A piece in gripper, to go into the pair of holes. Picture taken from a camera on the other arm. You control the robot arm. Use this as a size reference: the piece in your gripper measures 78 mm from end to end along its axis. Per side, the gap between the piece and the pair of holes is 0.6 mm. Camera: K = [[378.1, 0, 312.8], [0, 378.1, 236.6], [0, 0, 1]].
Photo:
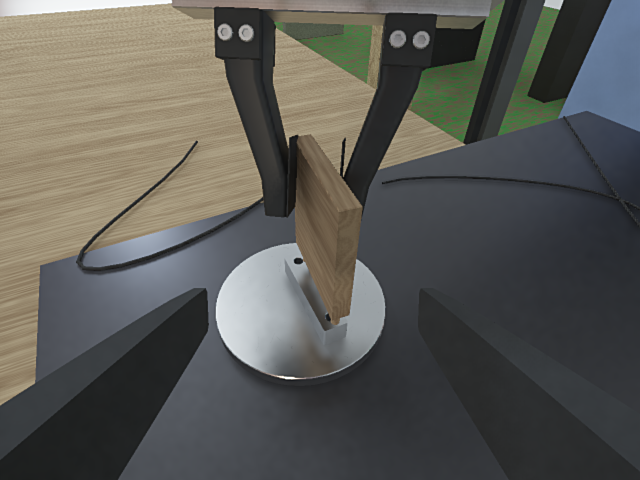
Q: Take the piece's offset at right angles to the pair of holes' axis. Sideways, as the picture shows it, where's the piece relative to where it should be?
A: Too far right

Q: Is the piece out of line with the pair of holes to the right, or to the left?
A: right

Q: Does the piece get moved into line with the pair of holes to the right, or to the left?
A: left

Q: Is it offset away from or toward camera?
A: Toward

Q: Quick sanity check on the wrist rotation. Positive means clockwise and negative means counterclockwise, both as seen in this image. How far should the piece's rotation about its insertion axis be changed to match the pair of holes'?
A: -5°

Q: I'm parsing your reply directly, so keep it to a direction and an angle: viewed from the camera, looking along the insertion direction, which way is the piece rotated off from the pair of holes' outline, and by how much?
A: clockwise 5°

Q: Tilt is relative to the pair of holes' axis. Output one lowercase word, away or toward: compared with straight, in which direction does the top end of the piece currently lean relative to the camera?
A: toward

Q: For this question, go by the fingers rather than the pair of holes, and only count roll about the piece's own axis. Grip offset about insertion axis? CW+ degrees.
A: -27°
